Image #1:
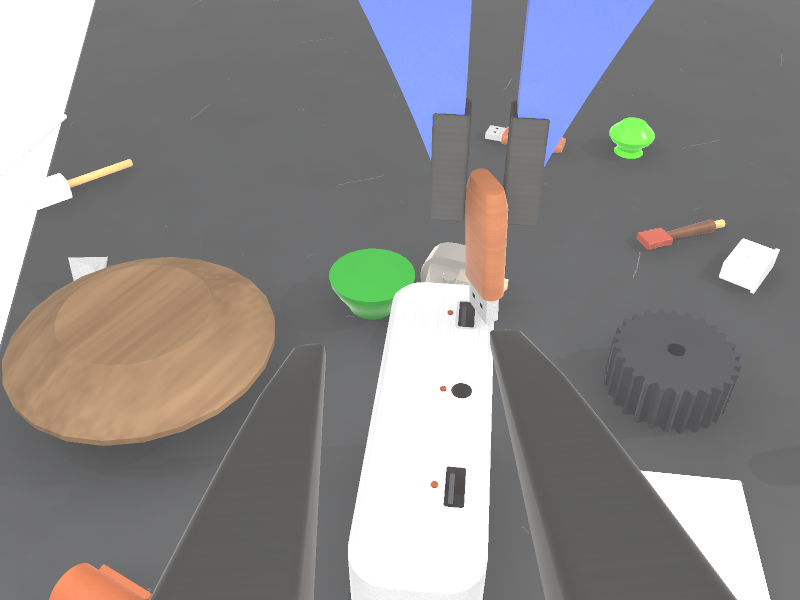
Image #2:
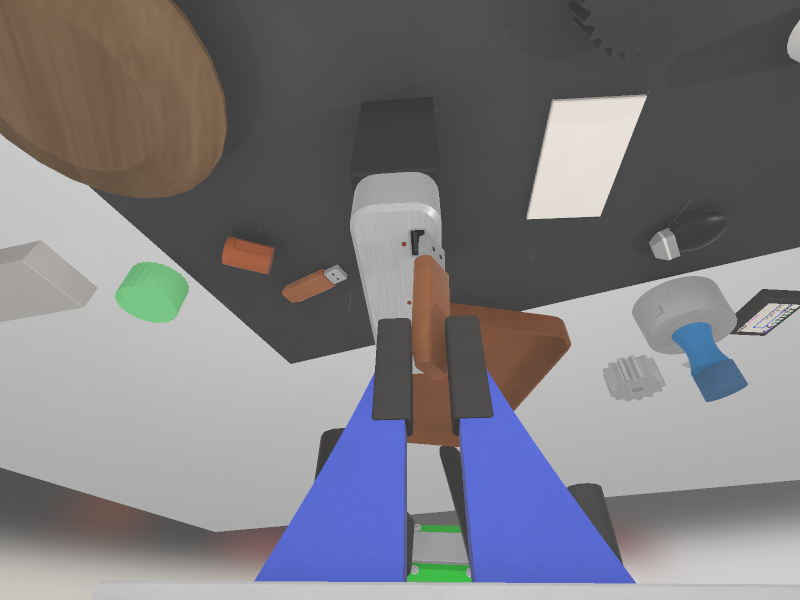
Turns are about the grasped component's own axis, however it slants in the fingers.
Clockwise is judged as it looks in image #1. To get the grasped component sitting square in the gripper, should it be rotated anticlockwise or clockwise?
clockwise
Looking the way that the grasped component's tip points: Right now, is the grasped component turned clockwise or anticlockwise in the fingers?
anticlockwise
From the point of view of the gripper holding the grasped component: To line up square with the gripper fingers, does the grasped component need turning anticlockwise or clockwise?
clockwise
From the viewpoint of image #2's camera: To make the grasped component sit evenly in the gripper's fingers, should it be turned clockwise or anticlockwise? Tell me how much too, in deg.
clockwise, 29.7°
